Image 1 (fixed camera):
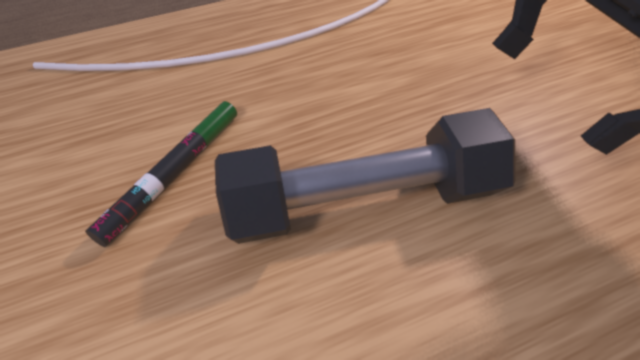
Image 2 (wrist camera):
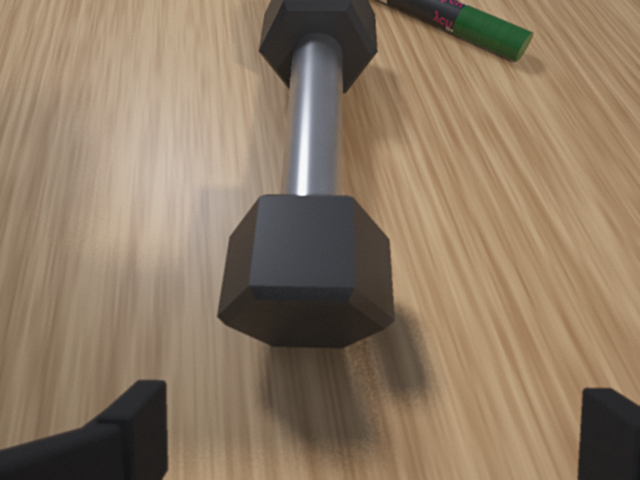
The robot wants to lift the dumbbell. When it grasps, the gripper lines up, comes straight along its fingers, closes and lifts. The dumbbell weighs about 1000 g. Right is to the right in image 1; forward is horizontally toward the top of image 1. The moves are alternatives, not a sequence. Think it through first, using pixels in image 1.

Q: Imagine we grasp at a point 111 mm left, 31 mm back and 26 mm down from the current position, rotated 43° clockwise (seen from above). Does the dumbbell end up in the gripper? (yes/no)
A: Open fingertips: (330, 213) and (399, 121)
Their height above the table: 27 mm
Way in: clear.
The fingers overlap it by 19 mm from their tips.
They meet a corner or a slope.
That's too steep for friction to hold.
Answer: no

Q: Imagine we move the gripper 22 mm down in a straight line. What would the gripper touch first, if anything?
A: Path of the gripper's tip: (542, 92) to (531, 120)
Height above the table: 53 mm to 30 mm
Nothing is in the way.
Answer: Nothing
